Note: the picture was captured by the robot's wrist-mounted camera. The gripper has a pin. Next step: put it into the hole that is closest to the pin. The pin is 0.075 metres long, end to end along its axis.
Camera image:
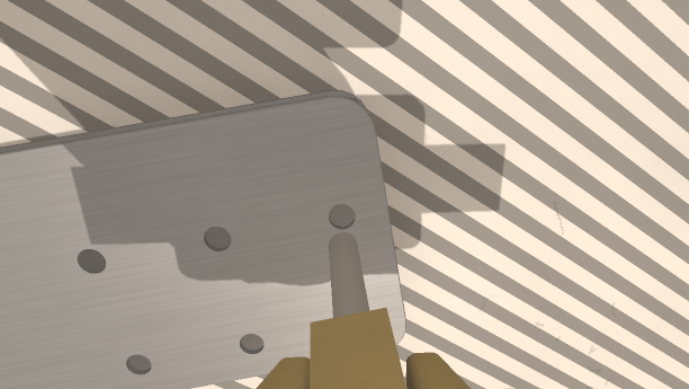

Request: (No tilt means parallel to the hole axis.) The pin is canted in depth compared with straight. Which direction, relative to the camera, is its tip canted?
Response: Toward the camera
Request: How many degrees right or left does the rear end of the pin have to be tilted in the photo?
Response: 2.0° left.
